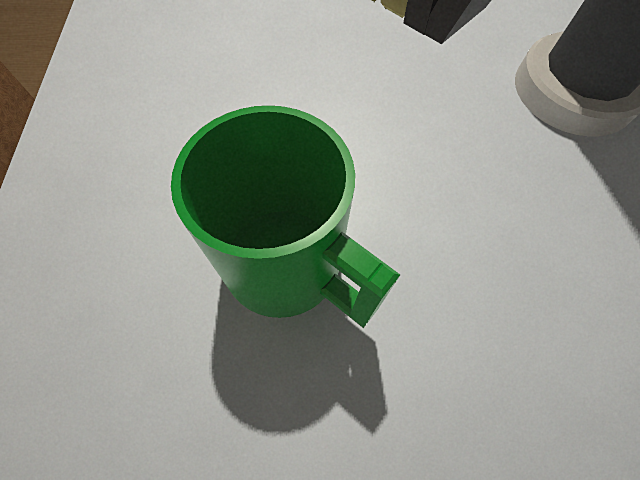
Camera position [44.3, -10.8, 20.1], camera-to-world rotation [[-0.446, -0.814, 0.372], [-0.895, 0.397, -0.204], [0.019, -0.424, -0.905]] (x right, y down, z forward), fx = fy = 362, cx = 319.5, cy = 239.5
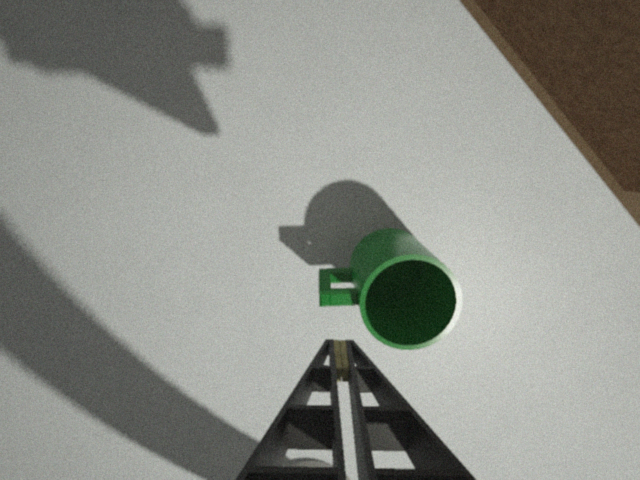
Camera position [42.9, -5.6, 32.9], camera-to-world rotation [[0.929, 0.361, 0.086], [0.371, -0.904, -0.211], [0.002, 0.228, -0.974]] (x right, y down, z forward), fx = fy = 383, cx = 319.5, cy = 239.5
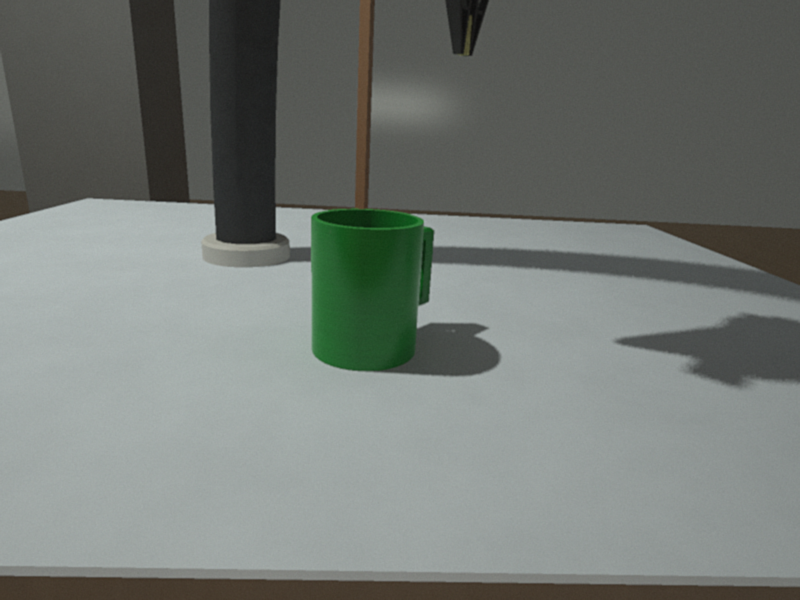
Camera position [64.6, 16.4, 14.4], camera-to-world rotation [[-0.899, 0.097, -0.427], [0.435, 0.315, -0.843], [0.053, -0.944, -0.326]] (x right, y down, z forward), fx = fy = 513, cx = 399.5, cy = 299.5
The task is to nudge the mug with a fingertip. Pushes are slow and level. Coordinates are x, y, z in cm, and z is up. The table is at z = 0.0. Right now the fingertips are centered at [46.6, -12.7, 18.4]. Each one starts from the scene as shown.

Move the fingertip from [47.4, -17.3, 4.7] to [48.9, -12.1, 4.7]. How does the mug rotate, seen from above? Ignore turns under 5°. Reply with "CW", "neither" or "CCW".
CW

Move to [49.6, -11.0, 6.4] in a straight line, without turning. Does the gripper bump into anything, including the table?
Yes

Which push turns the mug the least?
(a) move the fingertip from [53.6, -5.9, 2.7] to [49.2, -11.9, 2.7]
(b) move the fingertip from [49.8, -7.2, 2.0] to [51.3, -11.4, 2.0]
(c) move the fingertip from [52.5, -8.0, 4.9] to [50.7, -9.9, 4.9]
(b)

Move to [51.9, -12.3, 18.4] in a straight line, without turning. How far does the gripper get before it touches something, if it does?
All the way

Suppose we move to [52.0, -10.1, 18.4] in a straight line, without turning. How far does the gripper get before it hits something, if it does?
All the way

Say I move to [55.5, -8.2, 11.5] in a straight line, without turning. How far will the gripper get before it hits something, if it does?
All the way
